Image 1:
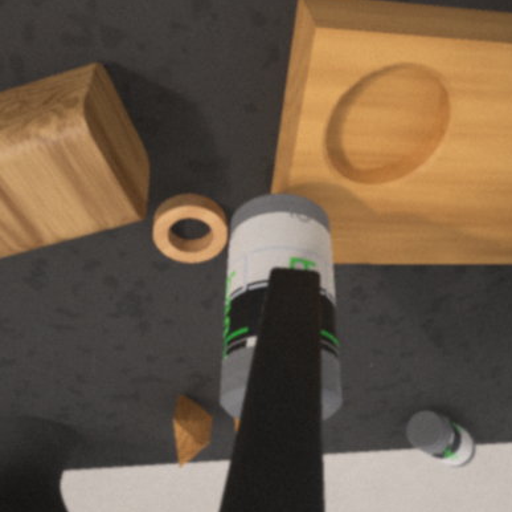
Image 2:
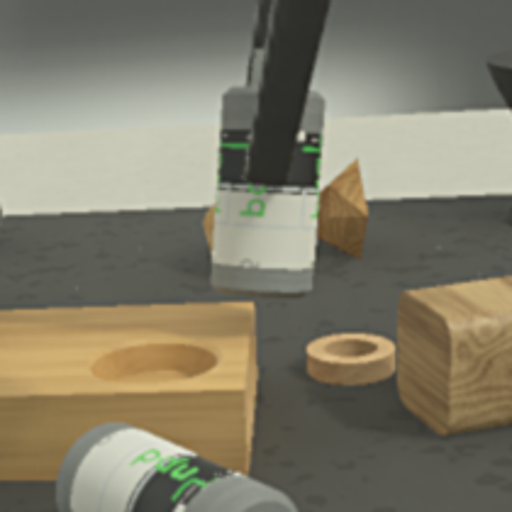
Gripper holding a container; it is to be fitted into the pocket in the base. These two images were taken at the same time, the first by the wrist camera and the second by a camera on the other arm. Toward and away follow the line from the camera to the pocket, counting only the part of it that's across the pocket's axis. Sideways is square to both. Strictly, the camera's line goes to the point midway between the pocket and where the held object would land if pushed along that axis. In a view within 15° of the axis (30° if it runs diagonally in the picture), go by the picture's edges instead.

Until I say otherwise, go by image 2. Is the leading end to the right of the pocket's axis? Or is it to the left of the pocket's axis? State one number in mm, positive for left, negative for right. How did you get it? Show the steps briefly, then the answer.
Leading end at (260, 294), pocket at (154, 359)
Gap along the axis ≈ 10.1 mm
Pushed straight in, it lands at (262, 329)
Its miss has a component of 109.5 px right
Scale that way ≈ 3.69 px/mm
Offset = 109.5 / 3.69 = 29.7 mm
So: -29.7

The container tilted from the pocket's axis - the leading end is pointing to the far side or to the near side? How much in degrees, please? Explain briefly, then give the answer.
If it were straight, the container would be seen about 73° from end-on
It's seen about 85° from end-on
Its back end leans 85 - 73 = 12° to the far side, so its leading end points to the near side
So: Near side, 12°

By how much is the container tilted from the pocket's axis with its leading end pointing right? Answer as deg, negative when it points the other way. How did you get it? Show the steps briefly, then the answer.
Leading end at (260, 294)
20 mm back along its center line: (265, 220)
If it were straight, that would be at (257, 222)
The difference has a component of 8.5 px right
At about 3.71 px/mm, that's 8.5 / 3.71 = 2.3 mm
Its back end leans asin(2.3 / 20) = 7° that way, so its leading end points left
So: -7

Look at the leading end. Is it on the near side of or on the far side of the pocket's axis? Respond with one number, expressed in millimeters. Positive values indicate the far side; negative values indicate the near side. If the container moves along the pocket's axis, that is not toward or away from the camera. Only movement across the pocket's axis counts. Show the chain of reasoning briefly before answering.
Image 2: leading end at (260, 294), pocket at (154, 359)
Image 1: leading end at (280, 222), pocket at (388, 133)
Let g be the gap along the axis, d the offset away from image 2's camera, and s the offset to the right in image 2
s ≈ 29.7 mm
In image 2 it looks 15.8 mm out along the axis: 0.94 g + 0.33 d - 0.02 s = 15.8
In image 1 it looks -35.8 mm across the axis (right is positive): -0.6 d - 0.8 s = -35.8
Solving: g = 10.4 mm, d = 20.1 mm
So: 20.1

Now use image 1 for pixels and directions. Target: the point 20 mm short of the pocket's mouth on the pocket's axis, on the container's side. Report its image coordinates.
(411, 177)

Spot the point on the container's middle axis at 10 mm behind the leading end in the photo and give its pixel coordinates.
(280, 251)

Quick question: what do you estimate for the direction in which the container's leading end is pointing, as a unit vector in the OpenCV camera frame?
[0.01, -0.88, 0.48]

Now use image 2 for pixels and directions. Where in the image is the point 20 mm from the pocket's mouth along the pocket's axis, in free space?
(148, 286)

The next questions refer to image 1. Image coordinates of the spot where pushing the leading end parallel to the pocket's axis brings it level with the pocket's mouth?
(275, 200)
